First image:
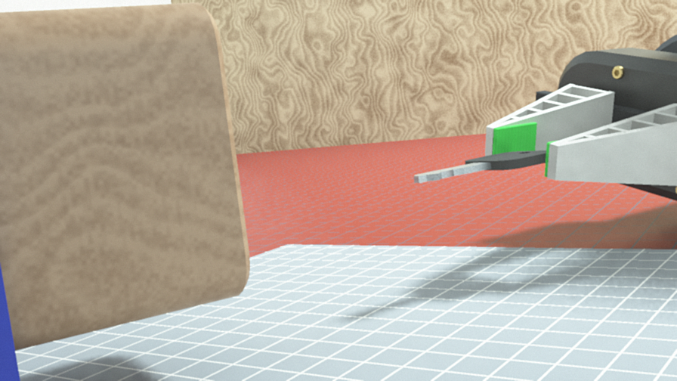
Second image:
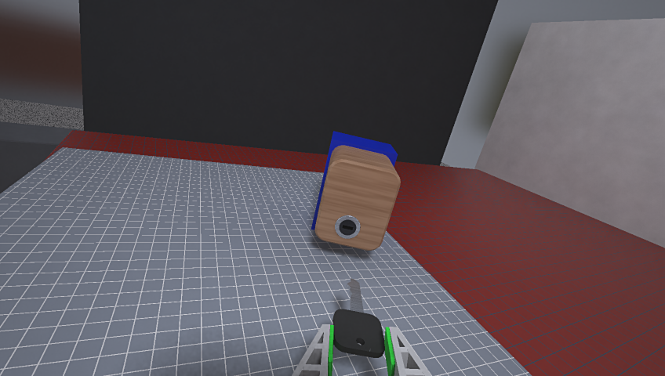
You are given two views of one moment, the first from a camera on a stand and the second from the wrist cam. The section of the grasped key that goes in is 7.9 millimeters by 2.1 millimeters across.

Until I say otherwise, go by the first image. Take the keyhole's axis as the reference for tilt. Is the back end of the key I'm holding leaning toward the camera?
No.

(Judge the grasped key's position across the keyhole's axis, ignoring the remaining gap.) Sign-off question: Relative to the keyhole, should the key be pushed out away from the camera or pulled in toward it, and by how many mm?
In toward the camera, 2.4 mm

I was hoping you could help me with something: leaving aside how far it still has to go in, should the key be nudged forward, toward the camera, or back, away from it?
forward
